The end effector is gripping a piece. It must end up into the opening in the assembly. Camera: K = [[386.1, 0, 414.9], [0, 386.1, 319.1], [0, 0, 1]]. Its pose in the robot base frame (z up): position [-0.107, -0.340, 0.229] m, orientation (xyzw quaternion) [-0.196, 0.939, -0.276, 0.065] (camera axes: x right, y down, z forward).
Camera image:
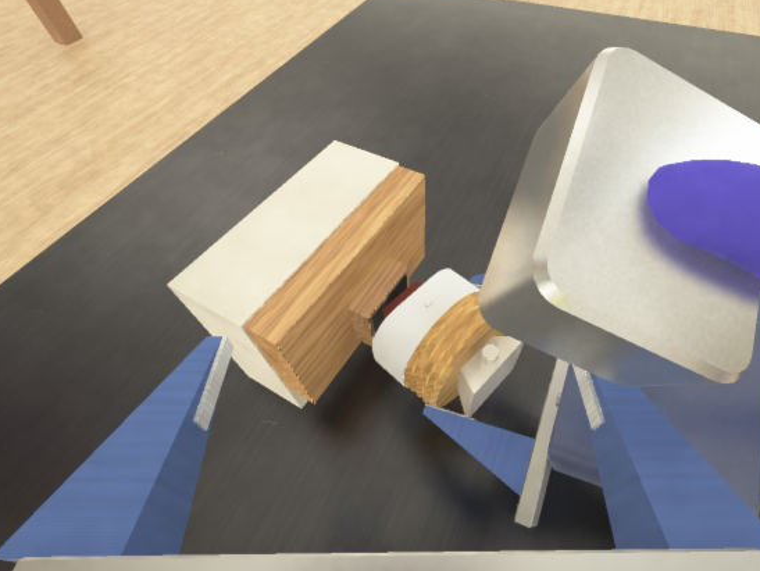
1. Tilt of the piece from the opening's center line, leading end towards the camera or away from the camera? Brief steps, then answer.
If it were straight, the piece would be seen about 70° from end-on
It's seen about 64° from end-on
Its back end leans 70 - 64 = 6° towards the camera, so its leading end points away from the camera
So: away
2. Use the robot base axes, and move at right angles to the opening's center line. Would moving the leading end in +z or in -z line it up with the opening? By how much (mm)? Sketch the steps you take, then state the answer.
Move down in the image ≈ 3.5 mm, along [0.09, 0.86, -0.49]
Move away from the camera ≈ 13.8 mm, along [-0.05, -0.49, -0.87]
z: 3.5 × -0.49 + 13.8 × -0.87 = -13.7 mm
So: 13.7 mm -z
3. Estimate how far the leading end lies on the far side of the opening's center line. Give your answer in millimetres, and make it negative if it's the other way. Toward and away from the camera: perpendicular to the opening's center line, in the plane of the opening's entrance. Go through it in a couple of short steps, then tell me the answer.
Leading end at (399, 304), opening at (391, 307)
Gap along the axis ≈ 8.4 mm
Pushed straight in, it lands at (385, 297)
Its miss has a component of 9.2 px towards the camera
Scale that way ≈ 0.67 px/mm
Offset = 9.2 / 0.67 = 13.7 mm
So: -13.7
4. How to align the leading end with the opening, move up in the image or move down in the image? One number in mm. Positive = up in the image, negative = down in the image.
-3.5
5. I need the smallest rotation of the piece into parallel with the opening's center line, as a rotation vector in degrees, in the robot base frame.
[0, 0, 14]
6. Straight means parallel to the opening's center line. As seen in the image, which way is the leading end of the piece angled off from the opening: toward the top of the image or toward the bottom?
top
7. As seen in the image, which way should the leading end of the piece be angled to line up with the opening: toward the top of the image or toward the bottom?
bottom
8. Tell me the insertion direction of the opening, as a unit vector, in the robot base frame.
[0.99, -0.11, 0.00]
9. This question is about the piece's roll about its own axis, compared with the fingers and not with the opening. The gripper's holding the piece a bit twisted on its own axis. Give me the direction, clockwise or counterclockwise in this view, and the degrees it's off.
Clockwise, 12°
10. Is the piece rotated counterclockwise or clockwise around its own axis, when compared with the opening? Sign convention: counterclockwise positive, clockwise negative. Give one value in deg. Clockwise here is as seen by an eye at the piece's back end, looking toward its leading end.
2
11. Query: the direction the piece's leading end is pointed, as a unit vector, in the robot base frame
[0.94, -0.34, 0.00]
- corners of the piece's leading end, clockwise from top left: (382, 309), (414, 282), (415, 299), (385, 325)
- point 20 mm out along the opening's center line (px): (422, 322)
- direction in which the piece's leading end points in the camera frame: [-0.72, -0.58, 0.38]
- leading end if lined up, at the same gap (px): (404, 313)
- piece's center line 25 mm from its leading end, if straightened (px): (442, 324)
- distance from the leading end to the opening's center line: 14.2 mm
